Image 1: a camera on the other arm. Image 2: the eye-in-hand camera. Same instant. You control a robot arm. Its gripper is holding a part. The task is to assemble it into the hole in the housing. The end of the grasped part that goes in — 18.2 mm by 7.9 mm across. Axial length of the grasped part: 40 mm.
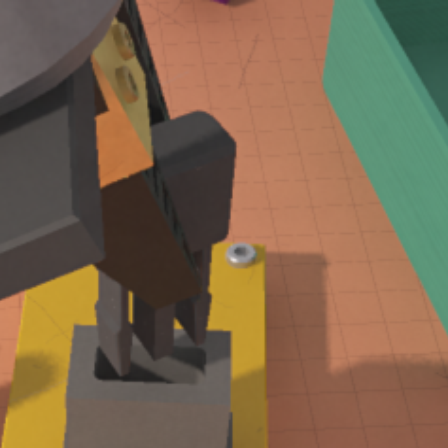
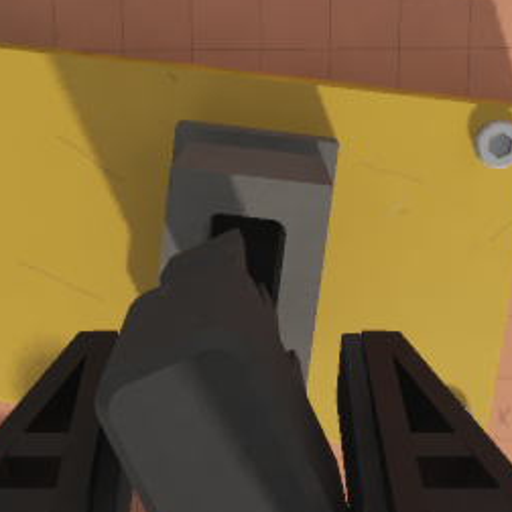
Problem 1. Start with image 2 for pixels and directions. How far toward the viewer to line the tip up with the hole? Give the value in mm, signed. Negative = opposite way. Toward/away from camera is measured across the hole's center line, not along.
0
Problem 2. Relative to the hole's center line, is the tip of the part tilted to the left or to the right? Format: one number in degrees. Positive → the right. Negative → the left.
-2
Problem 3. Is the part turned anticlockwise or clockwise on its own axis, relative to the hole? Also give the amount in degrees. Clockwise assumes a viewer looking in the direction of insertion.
Anticlockwise, 31°
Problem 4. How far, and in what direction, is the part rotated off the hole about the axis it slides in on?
31 degrees counterclockwise
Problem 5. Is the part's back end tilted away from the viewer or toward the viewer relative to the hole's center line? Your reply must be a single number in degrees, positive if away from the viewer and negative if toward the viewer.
0
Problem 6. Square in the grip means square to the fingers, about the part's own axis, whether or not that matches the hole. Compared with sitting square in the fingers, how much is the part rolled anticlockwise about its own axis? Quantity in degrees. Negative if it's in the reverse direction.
+24
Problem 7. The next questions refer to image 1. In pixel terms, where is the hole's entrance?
[150, 363]
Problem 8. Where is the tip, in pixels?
[152, 344]
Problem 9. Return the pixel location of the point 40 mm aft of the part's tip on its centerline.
[157, 148]
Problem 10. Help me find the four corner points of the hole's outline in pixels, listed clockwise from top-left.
[96, 343], [206, 347], [204, 384], [93, 380]
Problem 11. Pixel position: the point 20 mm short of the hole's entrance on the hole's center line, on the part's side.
[152, 274]
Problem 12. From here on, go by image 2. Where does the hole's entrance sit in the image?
[237, 300]
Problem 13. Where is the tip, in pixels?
[235, 311]
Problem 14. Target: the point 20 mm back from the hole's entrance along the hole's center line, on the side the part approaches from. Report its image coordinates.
[228, 365]
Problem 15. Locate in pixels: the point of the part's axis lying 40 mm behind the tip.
[232, 503]
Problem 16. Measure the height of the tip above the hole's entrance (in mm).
5 mm
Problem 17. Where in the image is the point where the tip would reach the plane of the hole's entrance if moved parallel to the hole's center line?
[237, 298]
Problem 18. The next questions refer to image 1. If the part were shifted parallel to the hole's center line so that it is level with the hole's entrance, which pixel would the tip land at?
[151, 363]
